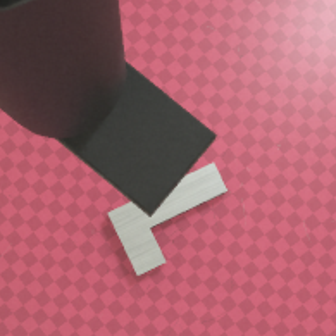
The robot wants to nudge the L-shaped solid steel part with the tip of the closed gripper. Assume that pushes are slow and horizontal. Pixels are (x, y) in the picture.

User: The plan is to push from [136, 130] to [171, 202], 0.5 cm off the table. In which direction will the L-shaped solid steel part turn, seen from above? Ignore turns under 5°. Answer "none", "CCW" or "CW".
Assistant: CW
